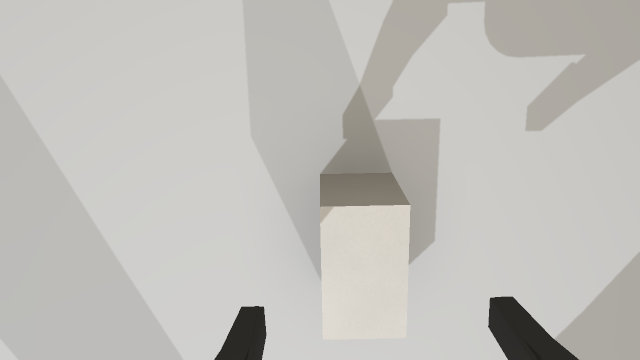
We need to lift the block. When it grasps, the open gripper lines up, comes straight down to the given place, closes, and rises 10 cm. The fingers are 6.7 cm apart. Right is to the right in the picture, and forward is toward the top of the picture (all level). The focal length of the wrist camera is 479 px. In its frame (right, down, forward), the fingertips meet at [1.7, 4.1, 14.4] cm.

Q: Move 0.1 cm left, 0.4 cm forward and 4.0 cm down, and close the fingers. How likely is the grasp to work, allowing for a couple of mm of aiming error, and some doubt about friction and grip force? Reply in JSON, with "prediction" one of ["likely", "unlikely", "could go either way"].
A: {"prediction": "could go either way"}

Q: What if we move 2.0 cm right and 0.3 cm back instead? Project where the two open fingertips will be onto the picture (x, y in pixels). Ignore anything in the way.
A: [331, 330] and [554, 322]

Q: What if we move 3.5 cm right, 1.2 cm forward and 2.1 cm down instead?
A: [374, 254] and [574, 246]
